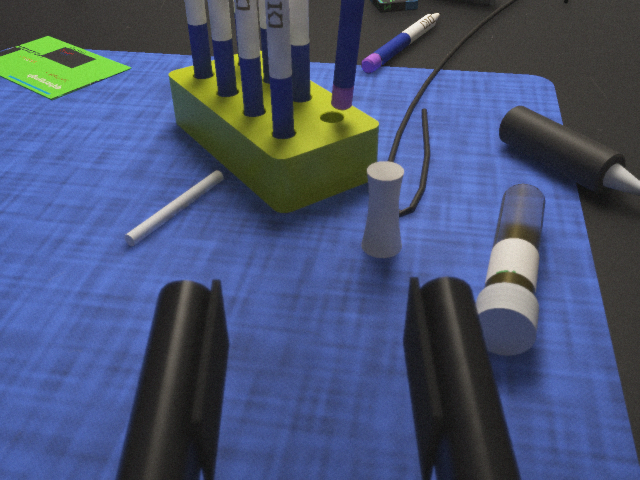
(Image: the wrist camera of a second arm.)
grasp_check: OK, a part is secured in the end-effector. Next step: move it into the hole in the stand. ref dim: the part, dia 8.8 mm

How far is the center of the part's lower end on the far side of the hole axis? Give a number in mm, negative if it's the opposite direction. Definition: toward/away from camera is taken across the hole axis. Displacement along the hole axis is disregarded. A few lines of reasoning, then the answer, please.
Leading end at (341, 106), hole at (331, 116)
Gap along the axis ≈ 6.5 mm
Pushed straight in, it lands at (341, 120)
Its miss has a component of 3.4 px to the near side
Scale that way ≈ 1.07 px/mm
Offset = 3.4 / 1.07 = 3.2 mm
Answer: -3.2

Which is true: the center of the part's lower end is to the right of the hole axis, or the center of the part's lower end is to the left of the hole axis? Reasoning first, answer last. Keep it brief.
Leading end at (341, 106), hole at (331, 116)
Gap along the axis ≈ 6.5 mm
Pushed straight in, it lands at (341, 120)
Its miss has a component of 9.1 px right
Scale that way ≈ 2.33 px/mm
Offset = 9.1 / 2.33 = 3.9 mm
Answer: right

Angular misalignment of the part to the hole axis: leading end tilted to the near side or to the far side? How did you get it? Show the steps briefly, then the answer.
If it were straight, the part would be seen about 64° from end-on
It's seen about 62° from end-on
Its rear end leans 64 - 62 = 2° to the near side, so its leading end points to the far side
Answer: far side

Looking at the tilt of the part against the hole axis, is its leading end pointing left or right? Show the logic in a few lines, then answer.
Leading end at (341, 106)
30 mm back along its center line: (348, 38)
If it were straight, that would be at (341, 36)
The difference has a component of 7.1 px right
At about 2.54 px/mm, that's 7.1 / 2.54 = 2.8 mm
Its rear end leans asin(2.8 / 30) = 5° that way, so its leading end points left
Answer: left
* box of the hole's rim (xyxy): [320, 111, 343, 122]
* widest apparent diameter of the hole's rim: 24 px
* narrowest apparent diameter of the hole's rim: 11 px
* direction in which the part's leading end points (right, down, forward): [-0.08, 0.76, 0.64]
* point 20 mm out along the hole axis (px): (331, 72)
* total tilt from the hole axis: 6 degrees
